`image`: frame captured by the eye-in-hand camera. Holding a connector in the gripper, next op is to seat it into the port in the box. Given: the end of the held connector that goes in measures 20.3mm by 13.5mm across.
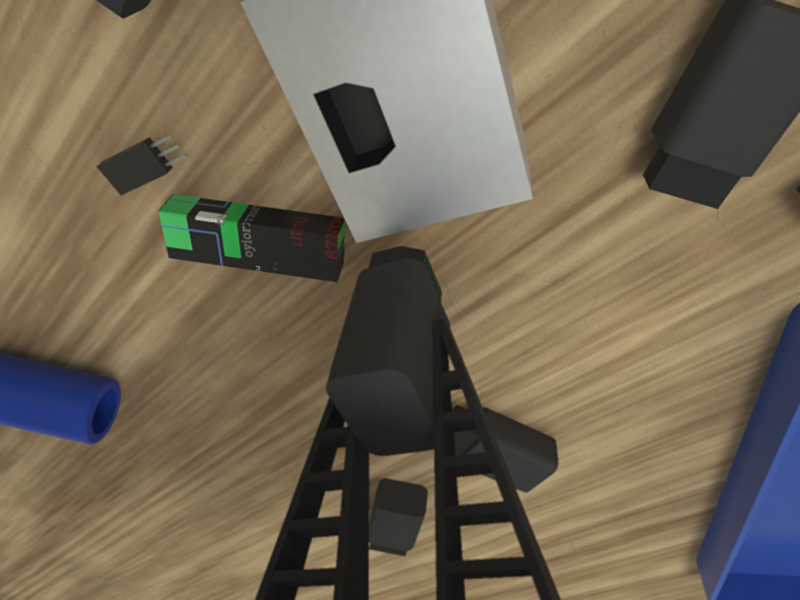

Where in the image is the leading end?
(410, 276)
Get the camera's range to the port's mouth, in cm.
13.7 cm
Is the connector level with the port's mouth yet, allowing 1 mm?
No
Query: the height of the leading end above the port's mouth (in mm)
6.4 mm
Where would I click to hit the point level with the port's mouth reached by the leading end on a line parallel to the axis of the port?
(412, 262)
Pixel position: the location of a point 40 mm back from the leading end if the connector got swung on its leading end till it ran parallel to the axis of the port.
(389, 389)
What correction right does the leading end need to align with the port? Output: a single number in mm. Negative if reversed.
-22.8
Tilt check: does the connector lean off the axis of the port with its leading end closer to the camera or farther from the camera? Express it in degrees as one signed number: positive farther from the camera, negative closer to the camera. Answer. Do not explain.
0
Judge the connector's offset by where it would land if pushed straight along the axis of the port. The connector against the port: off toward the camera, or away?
away
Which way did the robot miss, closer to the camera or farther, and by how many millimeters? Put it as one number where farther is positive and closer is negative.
+33.5 mm
